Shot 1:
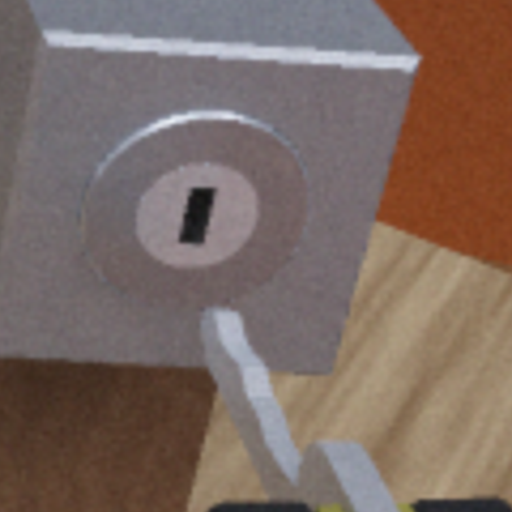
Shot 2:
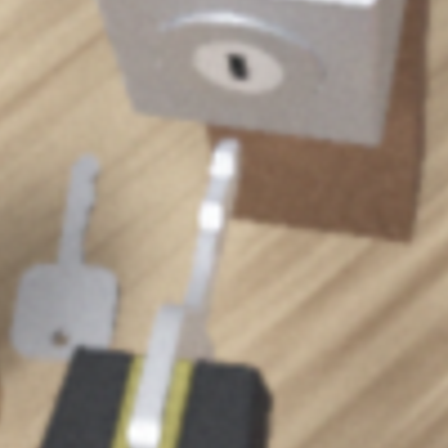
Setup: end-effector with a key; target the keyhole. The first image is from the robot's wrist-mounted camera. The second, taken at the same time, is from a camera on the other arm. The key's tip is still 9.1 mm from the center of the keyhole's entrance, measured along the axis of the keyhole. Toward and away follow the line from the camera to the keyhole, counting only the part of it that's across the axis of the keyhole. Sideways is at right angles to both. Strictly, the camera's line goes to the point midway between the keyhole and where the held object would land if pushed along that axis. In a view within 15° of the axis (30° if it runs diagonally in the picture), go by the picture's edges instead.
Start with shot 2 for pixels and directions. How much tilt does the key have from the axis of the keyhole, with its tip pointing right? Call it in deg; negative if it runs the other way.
0.0
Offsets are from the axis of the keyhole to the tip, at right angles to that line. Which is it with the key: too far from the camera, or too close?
Too far from the camera, 5.4 mm.
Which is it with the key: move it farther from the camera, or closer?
Move it closer to the camera, 5.4 mm.
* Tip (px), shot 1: (213, 317)
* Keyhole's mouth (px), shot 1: (197, 215)
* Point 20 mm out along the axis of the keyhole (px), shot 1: (259, 340)
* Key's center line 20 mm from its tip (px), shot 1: (281, 458)
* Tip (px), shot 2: (231, 144)
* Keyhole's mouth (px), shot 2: (238, 67)
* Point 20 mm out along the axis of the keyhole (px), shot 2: (209, 195)
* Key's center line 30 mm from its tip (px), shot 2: (187, 343)
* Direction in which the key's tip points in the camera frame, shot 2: [0.15, -0.91, 0.38]
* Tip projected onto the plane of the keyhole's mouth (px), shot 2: (243, 88)
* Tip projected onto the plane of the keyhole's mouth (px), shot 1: (187, 262)
